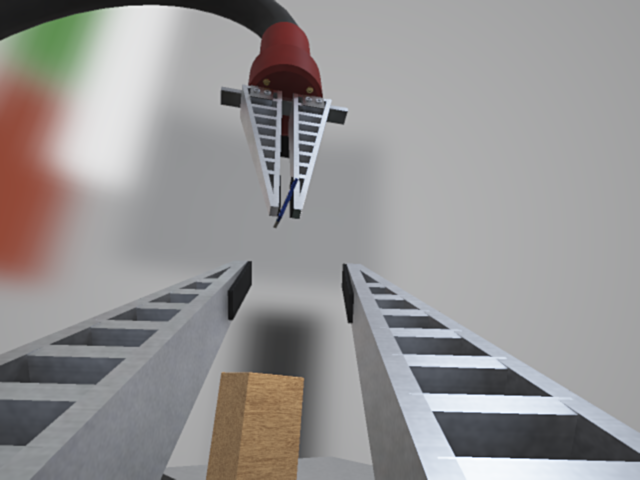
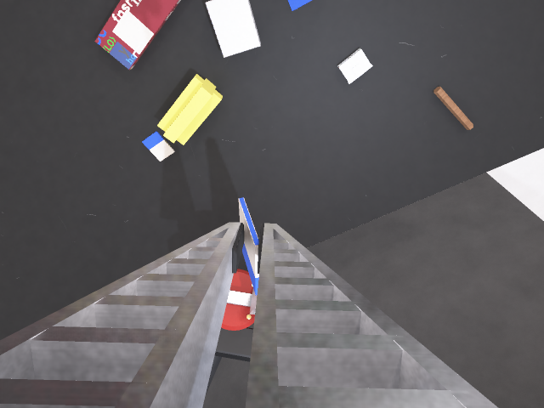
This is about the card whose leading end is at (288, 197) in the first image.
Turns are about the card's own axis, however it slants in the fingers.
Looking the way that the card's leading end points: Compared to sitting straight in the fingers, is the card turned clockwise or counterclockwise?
Counterclockwise
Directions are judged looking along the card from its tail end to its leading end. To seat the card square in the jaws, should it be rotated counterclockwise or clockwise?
Clockwise
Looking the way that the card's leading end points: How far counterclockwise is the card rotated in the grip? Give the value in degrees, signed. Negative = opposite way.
18
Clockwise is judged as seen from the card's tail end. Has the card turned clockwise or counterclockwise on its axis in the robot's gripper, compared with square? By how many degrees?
Counterclockwise, 18°
